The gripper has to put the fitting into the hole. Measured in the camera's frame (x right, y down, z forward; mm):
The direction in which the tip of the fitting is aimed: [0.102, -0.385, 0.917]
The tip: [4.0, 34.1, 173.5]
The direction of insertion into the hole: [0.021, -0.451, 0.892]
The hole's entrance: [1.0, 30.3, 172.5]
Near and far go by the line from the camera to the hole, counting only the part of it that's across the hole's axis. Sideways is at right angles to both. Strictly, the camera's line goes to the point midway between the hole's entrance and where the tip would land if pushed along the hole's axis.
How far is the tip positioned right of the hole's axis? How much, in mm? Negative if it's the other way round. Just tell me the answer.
3.0
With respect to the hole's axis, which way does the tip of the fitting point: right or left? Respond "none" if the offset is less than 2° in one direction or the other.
Right
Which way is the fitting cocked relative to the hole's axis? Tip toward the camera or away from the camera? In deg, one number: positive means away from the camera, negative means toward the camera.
4
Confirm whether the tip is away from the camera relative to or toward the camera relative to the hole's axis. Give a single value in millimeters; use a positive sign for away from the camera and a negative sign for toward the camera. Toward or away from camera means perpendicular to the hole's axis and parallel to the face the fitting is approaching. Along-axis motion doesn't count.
3.8
